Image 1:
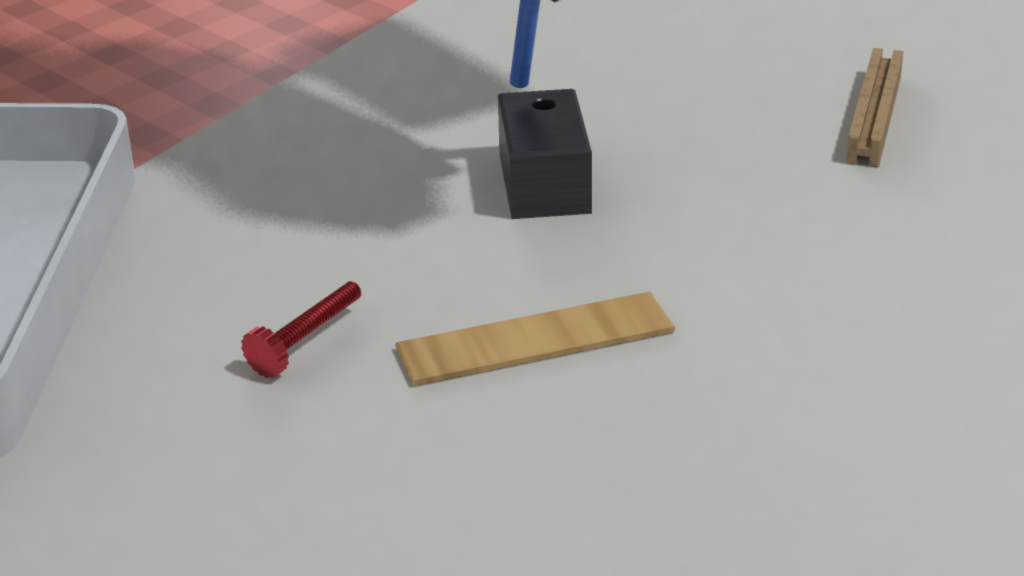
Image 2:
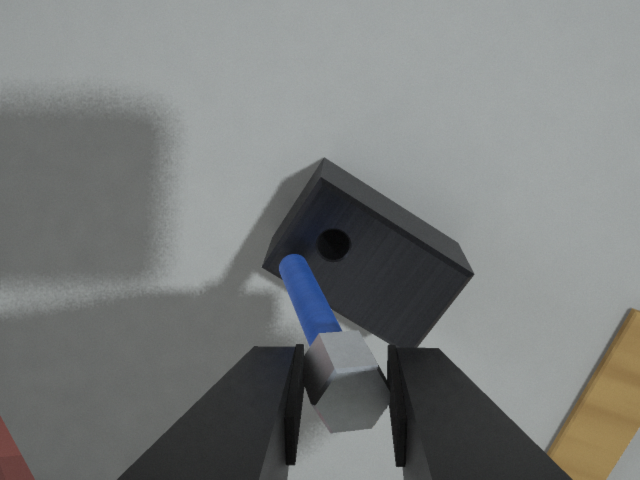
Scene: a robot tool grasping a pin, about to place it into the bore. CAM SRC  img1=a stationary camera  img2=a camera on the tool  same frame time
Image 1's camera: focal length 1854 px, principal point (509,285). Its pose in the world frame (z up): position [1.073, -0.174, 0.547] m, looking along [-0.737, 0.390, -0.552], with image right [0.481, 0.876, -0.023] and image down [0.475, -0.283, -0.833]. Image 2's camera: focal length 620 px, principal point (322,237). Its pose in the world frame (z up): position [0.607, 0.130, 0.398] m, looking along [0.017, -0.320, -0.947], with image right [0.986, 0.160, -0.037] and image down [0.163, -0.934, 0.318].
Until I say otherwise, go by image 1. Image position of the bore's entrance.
(543,104)
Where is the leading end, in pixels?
(519,83)
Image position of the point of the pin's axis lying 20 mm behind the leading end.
(525,35)
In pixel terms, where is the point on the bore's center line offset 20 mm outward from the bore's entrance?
(543,48)
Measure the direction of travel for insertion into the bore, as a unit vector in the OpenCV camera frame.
[0.02, 0.83, 0.55]
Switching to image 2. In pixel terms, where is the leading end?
(292,266)
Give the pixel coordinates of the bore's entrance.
(333,245)
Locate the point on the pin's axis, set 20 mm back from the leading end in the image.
(312,308)
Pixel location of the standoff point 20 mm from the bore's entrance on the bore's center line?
(331,279)
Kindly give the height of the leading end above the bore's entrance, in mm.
5.2 mm
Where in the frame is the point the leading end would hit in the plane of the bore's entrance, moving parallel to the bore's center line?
(294,257)
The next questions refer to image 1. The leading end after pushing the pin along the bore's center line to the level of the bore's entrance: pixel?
(519,97)
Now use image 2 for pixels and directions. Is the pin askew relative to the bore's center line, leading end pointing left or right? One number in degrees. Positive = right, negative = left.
-16
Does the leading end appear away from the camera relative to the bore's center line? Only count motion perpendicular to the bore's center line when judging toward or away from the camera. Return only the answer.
Yes
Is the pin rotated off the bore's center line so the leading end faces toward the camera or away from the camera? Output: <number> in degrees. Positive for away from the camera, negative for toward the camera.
-1
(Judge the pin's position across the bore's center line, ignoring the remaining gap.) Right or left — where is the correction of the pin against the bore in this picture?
Right
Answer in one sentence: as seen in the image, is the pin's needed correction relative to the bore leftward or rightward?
Its needed correction is rightward.
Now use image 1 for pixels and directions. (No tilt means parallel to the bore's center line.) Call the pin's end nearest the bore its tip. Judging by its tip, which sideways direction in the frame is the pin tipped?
Left
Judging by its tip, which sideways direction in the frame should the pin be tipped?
Right
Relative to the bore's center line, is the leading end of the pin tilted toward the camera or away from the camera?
Away
